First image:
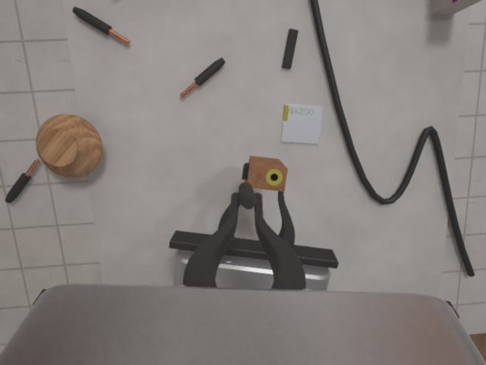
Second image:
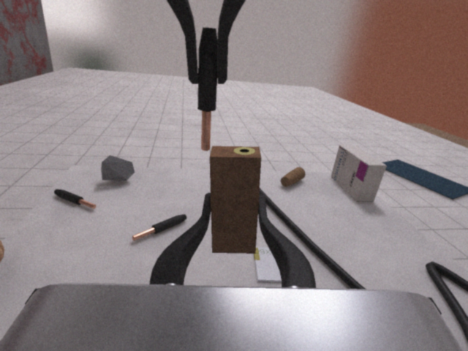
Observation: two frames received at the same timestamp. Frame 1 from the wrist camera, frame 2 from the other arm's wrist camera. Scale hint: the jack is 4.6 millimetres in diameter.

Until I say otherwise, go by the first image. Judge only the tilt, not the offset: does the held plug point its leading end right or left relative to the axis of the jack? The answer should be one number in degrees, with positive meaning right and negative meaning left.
-3
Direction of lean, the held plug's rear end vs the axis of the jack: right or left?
right
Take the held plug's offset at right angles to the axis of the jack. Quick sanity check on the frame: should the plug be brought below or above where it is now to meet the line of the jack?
Above
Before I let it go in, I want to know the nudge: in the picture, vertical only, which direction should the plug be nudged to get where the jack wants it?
Up
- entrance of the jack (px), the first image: (274, 177)
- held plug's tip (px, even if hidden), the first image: (244, 182)
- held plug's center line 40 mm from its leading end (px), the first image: (247, 199)
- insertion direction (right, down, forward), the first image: [0.02, -0.19, 0.98]
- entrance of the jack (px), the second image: (244, 150)
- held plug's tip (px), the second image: (205, 149)
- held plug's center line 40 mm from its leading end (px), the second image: (208, 51)
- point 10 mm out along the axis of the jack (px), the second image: (245, 129)
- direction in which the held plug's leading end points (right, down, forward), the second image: [-0.07, 0.90, 0.43]
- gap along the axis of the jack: 2 mm
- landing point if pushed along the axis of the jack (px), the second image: (205, 154)
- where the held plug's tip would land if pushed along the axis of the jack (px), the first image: (244, 181)
